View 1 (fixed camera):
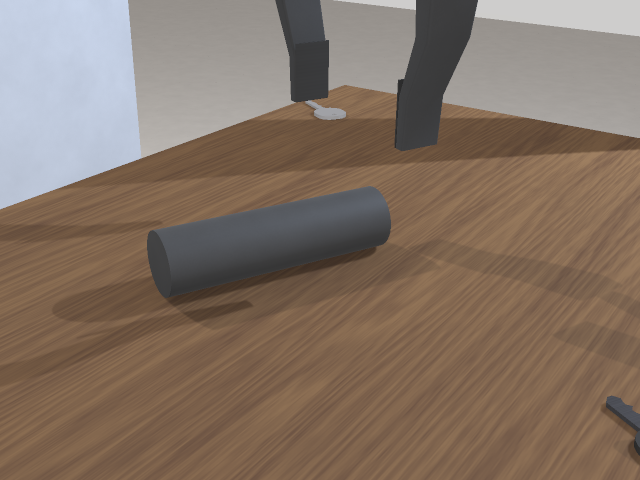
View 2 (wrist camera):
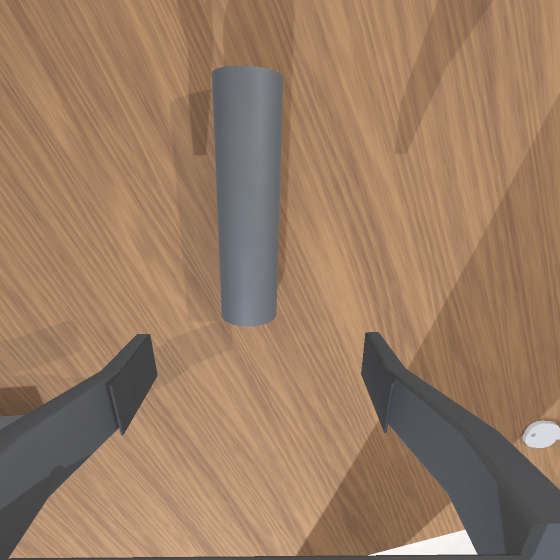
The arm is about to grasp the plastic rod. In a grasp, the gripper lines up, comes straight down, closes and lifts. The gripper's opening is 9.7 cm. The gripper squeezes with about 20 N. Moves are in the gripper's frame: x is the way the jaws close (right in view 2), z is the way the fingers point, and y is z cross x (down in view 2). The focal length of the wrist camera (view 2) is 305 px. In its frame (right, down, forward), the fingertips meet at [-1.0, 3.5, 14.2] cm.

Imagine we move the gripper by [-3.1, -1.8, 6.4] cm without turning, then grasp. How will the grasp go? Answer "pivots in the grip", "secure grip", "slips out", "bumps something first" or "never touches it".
secure grip
